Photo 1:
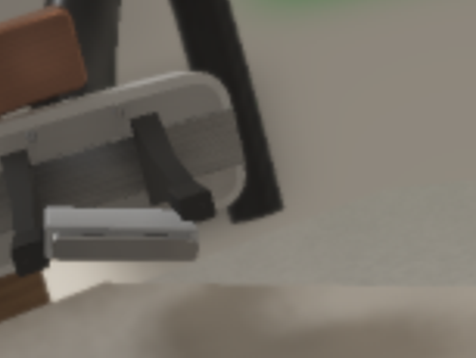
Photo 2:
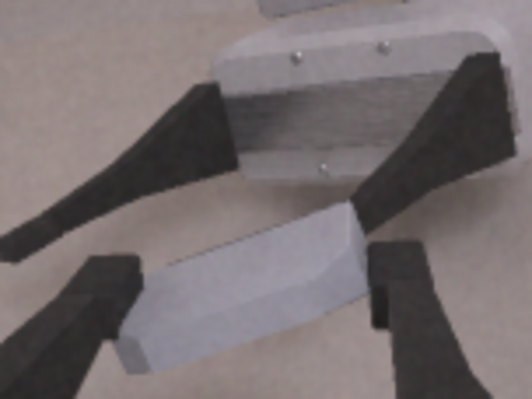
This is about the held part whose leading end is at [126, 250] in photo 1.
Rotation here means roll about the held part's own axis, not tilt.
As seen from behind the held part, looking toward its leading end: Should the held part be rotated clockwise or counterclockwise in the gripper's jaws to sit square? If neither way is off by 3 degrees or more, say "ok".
Clockwise

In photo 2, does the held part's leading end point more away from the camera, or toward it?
Away

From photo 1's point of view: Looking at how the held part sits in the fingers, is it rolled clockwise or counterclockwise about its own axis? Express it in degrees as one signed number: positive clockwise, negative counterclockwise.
17

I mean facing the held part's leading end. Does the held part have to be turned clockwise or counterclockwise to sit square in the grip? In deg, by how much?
Counterclockwise, 17 degrees
